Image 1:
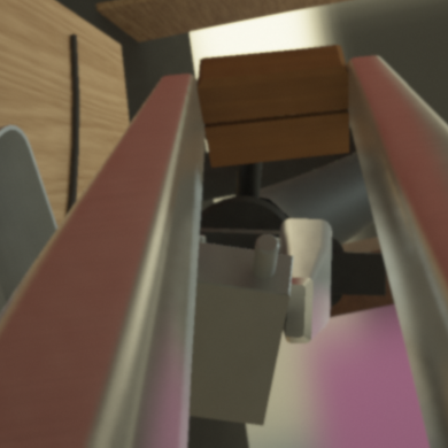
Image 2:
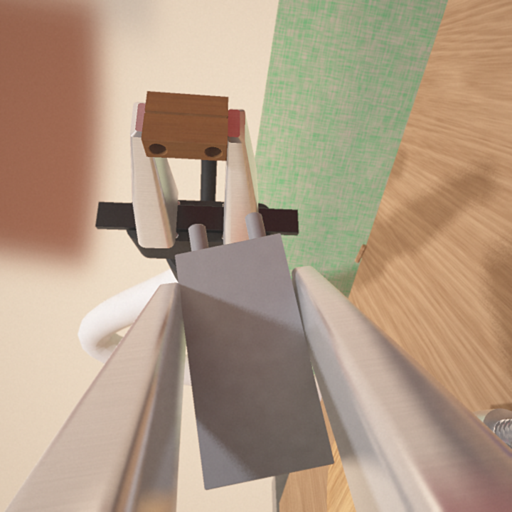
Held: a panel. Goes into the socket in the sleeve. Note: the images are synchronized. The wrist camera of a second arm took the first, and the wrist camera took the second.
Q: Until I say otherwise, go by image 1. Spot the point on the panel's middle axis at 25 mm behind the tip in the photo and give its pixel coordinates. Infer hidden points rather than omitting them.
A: (221, 296)

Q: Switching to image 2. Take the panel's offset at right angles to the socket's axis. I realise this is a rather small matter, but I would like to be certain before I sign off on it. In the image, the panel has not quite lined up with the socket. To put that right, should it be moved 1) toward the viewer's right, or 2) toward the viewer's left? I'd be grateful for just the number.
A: 2

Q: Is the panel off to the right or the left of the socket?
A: It's off to the right.

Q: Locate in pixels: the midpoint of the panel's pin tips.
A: (224, 221)

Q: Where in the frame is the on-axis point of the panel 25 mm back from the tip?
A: (236, 287)

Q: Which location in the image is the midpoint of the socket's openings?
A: (185, 151)

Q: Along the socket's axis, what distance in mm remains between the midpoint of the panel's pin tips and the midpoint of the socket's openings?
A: 27.6 mm

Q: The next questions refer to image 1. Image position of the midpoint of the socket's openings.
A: (279, 145)

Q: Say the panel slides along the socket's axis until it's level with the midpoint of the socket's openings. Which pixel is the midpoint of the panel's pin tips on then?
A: (213, 158)

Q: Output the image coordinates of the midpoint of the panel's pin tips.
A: (227, 236)

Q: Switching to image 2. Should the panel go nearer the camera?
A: Yes

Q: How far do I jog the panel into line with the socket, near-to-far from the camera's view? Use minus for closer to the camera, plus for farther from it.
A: -1.4 mm

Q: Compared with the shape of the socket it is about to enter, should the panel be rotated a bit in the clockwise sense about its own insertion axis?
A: Yes

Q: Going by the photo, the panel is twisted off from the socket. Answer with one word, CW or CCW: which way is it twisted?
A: CCW

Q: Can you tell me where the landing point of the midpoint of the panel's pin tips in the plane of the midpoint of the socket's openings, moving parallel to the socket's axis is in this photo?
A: (226, 157)

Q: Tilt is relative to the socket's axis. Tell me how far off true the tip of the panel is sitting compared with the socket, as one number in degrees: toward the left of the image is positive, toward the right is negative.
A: 10.5°

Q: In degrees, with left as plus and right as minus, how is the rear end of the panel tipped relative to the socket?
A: -10.5°

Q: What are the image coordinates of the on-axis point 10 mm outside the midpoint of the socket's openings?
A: (184, 173)

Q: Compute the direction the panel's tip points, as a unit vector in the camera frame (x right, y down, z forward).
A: [-0.19, -0.93, 0.32]

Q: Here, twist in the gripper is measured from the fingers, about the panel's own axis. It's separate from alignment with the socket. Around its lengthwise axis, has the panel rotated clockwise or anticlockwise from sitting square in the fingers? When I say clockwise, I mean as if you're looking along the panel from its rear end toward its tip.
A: anticlockwise

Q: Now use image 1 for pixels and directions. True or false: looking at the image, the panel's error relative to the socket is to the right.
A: False
